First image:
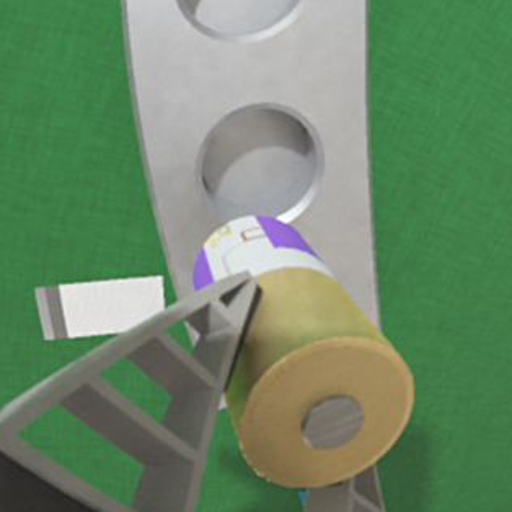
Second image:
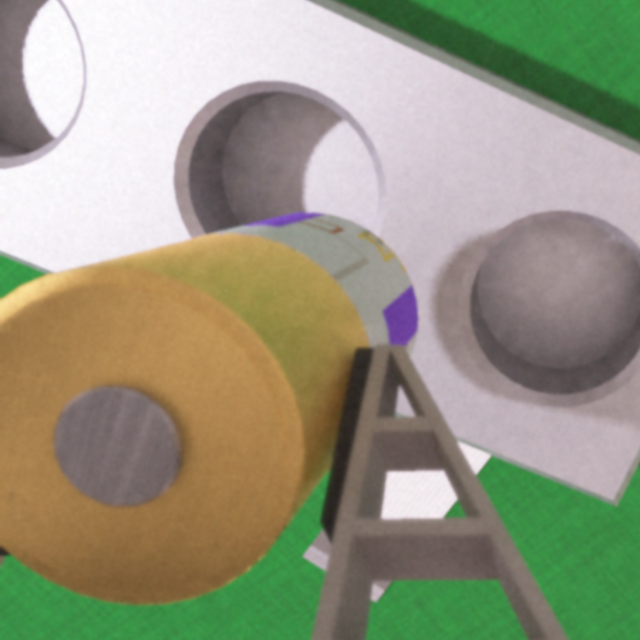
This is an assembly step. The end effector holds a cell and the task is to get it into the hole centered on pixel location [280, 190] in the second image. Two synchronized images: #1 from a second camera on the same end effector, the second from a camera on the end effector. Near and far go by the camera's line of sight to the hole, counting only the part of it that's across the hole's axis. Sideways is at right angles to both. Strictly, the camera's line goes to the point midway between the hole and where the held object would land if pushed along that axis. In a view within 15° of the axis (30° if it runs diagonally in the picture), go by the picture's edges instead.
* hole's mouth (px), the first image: [261, 168]
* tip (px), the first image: [253, 275]
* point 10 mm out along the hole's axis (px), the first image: [266, 178]
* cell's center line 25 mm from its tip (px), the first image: [276, 320]
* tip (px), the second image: [317, 314]
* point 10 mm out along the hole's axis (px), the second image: [262, 197]
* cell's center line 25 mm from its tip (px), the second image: [262, 351]
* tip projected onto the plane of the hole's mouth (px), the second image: [357, 276]
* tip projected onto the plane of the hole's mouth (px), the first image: [239, 233]
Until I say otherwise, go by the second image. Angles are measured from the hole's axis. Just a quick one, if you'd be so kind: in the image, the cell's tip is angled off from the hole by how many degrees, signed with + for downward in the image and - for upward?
+4°
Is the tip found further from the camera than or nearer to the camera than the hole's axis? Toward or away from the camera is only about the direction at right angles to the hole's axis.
nearer
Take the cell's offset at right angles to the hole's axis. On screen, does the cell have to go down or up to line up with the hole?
Up
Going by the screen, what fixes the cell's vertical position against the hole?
Bring it higher
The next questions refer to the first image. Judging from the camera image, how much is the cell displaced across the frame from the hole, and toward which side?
13 mm toward the left
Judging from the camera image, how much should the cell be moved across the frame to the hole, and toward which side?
13 mm toward the right
